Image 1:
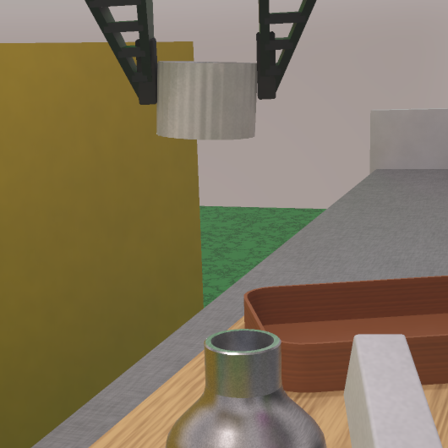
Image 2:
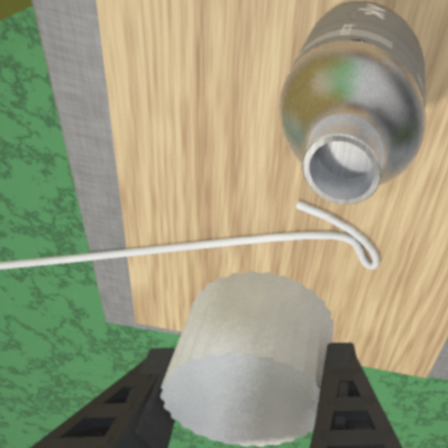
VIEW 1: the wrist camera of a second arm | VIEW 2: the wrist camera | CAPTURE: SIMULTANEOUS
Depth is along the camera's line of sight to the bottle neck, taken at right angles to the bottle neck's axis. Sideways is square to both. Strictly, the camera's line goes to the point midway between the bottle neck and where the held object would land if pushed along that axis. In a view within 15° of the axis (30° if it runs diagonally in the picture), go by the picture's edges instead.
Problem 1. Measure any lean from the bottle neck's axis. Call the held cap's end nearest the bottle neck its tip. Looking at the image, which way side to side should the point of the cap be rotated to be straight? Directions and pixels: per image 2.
Right
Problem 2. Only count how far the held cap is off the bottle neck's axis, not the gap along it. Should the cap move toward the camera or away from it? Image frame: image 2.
toward
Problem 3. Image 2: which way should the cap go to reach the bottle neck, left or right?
right
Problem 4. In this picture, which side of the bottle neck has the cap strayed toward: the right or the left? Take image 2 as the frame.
It has strayed toward the left.
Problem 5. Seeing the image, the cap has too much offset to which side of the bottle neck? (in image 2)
The left
